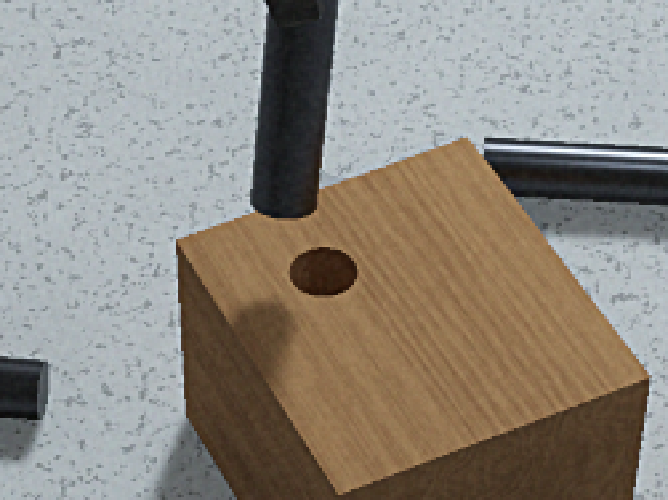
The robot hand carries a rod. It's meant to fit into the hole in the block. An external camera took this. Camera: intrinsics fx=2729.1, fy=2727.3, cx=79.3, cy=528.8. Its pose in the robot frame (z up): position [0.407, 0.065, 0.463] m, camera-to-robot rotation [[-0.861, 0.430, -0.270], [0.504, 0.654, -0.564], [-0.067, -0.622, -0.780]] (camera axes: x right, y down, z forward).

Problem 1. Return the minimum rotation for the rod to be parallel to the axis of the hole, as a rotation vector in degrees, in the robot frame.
[-11, 14, 0]
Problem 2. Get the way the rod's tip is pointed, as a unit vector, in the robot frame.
[0.24, 0.19, -0.95]
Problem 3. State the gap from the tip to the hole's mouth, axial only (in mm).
17.8
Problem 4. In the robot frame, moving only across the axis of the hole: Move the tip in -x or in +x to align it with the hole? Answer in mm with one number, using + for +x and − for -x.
-5.6
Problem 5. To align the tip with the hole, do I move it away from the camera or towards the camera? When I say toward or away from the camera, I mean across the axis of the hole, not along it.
towards
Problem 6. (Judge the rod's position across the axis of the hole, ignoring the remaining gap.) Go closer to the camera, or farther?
Closer.
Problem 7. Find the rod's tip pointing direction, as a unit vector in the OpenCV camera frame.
[-0.04, 0.82, 0.57]
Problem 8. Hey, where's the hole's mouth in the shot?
(323, 272)
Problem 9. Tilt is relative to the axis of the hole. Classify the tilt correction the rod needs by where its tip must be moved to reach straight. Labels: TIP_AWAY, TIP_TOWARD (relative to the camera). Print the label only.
TIP_AWAY
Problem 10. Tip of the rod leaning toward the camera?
Yes
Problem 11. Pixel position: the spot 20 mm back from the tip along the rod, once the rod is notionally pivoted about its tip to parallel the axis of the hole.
(282, 130)
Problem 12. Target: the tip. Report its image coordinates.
(283, 203)
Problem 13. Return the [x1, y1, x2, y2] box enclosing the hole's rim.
[289, 247, 357, 296]
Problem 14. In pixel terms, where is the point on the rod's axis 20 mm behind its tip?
(292, 113)
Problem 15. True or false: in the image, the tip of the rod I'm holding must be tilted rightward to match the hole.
True
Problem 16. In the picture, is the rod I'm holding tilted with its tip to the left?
Yes
